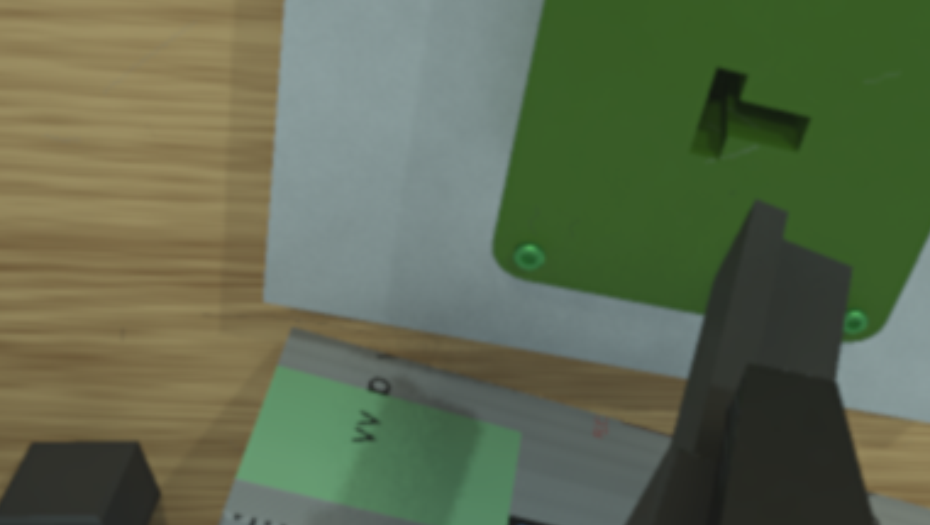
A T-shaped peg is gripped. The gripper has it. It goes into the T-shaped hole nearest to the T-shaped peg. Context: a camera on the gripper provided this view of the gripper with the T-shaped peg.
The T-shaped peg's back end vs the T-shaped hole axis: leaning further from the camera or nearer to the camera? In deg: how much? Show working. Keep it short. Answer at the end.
If it were straight, the T-shaped peg would be seen about 41° from end-on
It's seen about 42° from end-on
Its back end leans 42 - 41 = 1° further from the camera, so its tip points nearer to the camera
Final answer: 1 degree further
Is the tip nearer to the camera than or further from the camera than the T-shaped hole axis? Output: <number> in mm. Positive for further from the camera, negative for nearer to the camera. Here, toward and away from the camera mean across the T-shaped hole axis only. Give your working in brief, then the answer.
Tip at [790, 256], T-shaped hole at [754, 123]
Gap along the axis ≈ 26.6 mm
Pushed straight in, it lands at [781, 129]
Its miss has a component of 7.4 px further from the camera
Scale that way ≈ 6.1 px/mm
Offset = 7.4 / 6.1 = 1.2 mm
Final answer: 1.2
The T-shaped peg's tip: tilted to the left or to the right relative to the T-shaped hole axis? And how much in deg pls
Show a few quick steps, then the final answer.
Tip at [790, 256]
10 mm back along its center line: [778, 314]
If it were straight, that would be at [793, 313]
The difference has a component of 15.4 px to the left
At about 8.77 px/mm, that's 15.4 / 8.77 = 1.8 mm
Its back end leans asin(1.8 / 10) = 10° that way, so its tip points to the right
Final answer: 10 degrees right
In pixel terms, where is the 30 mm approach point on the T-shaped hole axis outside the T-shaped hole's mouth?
[759, 268]
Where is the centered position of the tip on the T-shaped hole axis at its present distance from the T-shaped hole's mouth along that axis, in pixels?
[758, 250]
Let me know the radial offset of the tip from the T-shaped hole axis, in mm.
3.9
